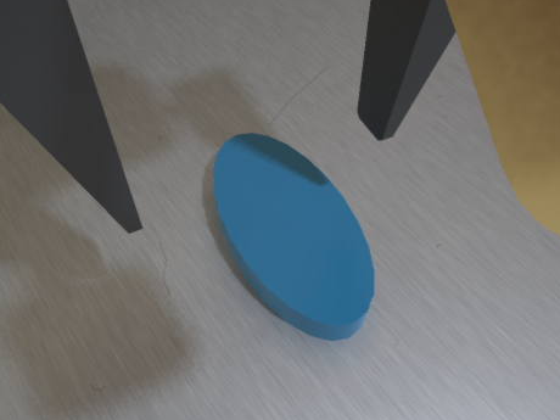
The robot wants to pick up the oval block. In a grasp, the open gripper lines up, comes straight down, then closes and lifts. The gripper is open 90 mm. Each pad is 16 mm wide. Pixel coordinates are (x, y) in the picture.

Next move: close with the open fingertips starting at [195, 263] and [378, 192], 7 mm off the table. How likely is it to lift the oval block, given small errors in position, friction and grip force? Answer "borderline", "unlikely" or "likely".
likely
